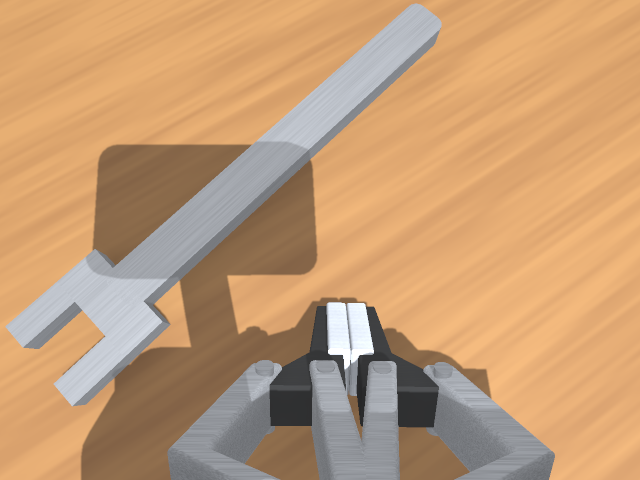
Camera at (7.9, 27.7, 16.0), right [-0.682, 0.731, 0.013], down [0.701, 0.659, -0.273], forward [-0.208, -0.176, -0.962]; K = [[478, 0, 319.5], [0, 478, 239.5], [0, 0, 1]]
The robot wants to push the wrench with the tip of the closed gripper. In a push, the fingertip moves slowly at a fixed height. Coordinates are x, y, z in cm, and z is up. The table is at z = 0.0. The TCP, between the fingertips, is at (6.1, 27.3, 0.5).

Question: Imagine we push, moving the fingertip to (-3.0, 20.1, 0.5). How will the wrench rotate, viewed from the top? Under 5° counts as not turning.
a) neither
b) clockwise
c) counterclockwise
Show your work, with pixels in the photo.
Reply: The push goes from (345, 323) to (363, 22).
In the photo, it goes mostly up.
The center of mass is at (240, 190).
The push's line passes right of the center of mass.
Pushing up, right of the center of mass, turns it counterclockwise.
Answer: c

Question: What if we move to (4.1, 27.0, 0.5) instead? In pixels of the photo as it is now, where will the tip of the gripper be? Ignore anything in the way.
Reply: (375, 272)
